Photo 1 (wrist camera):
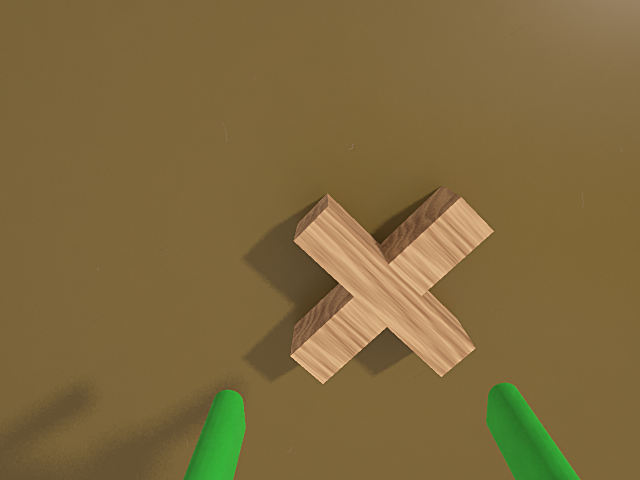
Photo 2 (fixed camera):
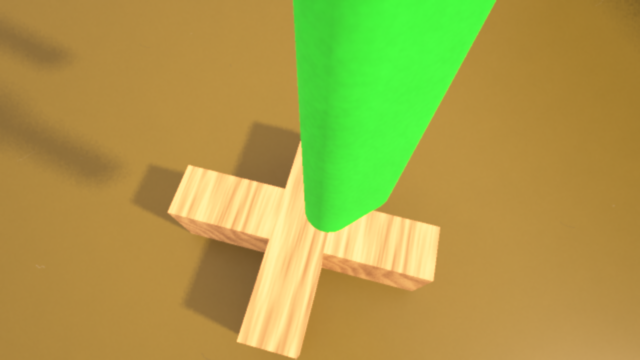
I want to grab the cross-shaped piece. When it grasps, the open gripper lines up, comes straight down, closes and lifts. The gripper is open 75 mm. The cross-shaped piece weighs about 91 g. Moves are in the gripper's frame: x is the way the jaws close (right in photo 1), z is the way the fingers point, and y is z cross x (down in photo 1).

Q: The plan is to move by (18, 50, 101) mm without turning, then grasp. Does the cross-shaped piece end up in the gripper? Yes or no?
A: No

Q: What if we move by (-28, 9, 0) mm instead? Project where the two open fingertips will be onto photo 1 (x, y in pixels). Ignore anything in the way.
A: (160, 441) and (396, 435)

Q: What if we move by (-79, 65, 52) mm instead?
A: (104, 465) and (265, 461)

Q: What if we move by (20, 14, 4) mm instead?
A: (311, 441) and (541, 435)

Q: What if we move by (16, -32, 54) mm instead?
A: (299, 261) and (485, 255)

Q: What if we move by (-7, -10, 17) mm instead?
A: (228, 356) and (449, 350)

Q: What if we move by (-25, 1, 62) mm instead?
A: (211, 327) and (381, 322)
